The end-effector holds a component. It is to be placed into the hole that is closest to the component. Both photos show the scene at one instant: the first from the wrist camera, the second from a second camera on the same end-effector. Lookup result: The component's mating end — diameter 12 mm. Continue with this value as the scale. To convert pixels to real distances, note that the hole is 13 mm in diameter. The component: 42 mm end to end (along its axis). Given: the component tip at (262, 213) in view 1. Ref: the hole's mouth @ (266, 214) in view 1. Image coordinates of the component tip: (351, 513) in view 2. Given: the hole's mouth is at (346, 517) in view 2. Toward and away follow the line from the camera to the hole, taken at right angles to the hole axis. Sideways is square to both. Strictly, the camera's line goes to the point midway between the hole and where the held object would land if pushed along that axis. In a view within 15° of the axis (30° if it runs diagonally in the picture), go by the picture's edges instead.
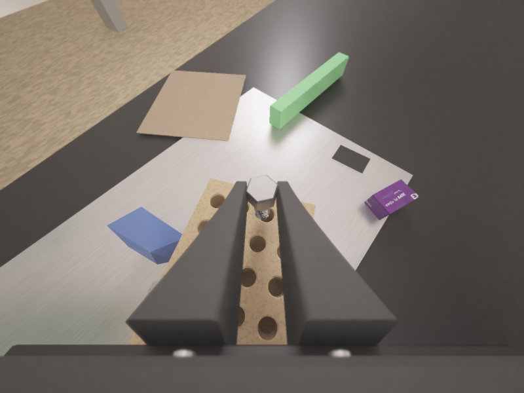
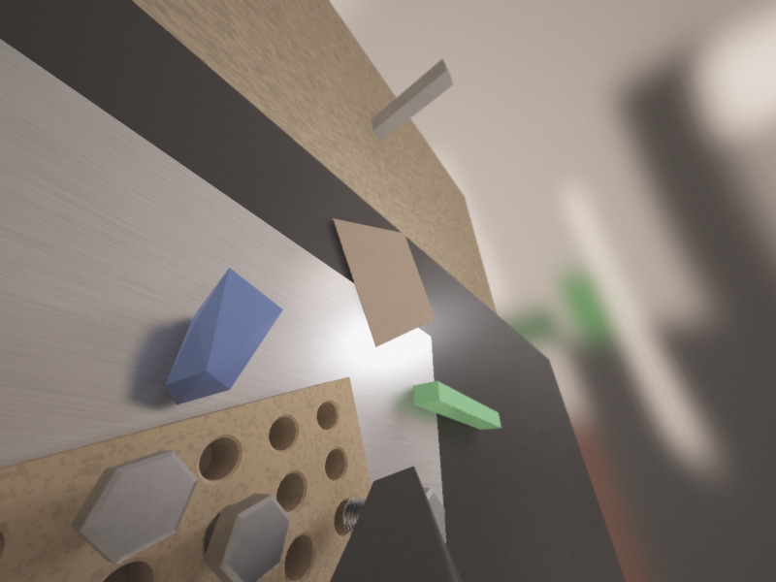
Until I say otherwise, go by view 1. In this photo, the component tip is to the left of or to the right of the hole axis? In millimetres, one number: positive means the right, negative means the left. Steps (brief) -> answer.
Tip at (262, 213), hole at (266, 214)
Gap along the axis ≈ 6.5 mm
Pushed straight in, it lands at (262, 216)
Its miss has a component of 4.4 px to the left
Scale that way ≈ 1.19 px/mm
Offset = 4.4 / 1.19 = 3.7 mm
Answer: -3.7

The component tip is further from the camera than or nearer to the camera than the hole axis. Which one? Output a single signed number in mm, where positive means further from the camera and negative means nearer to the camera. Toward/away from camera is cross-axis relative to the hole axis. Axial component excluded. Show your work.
View 1: tip at (262, 213), hole at (266, 214)
View 2: tip at (351, 513), hole at (346, 517)
Let g be the gap along the axis, d the offset away from view 1's camera, and s the offset to the right in view 1
s ≈ -3.7 mm
In view 1 it looks 1.0 mm out along the axis: 0.36 g + 0.93 d + 0.03 s = 1.0
In view 2 it looks 2.2 mm out along the axis: 0.72 g + 0.47 d + 0.51 s = 2.2
Solving: g = 6.6 mm, d = -1.3 mm
Answer: -1.3

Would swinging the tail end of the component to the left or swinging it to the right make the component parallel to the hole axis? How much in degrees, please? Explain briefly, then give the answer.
Tip at (262, 213)
30 mm back along its center line: (262, 196)
If it were straight, that would be at (261, 196)
The difference has a component of 0.3 px to the right
At about 1.5 px/mm, that's 0.3 / 1.5 = 0.2 mm
Its tail end leans asin(0.2 / 30) = 0° that way
Answer: 0°

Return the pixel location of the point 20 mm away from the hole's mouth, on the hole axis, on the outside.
(266, 204)

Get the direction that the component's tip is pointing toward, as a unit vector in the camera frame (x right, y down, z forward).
[0.00, 0.45, 0.89]

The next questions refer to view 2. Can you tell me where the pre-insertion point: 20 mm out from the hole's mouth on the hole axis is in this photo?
(379, 521)

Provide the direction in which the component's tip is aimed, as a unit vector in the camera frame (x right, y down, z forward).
[-0.80, 0.33, 0.51]

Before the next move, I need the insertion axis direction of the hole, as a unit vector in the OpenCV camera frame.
[-0.79, 0.33, 0.51]

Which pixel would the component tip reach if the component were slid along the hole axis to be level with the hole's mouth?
(341, 512)

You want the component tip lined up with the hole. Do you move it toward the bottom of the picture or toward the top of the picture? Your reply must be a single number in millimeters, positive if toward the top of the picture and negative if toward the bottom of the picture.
-1.5

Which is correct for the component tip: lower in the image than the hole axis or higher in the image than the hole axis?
Higher
